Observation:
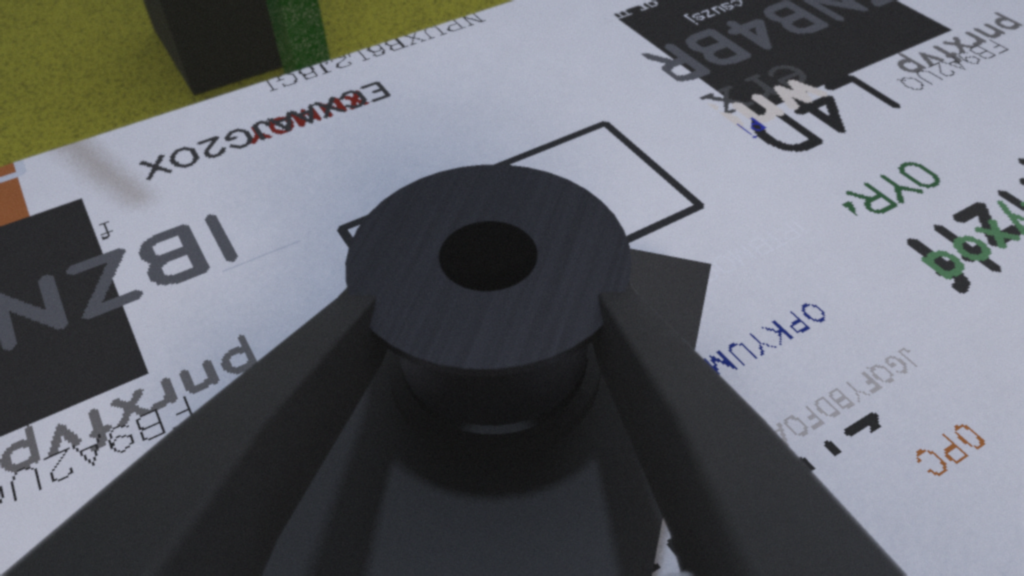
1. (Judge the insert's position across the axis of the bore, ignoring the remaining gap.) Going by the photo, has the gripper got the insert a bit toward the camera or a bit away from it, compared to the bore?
A bit toward the camera, 1.2 mm.
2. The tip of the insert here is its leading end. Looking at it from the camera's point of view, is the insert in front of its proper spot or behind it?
front
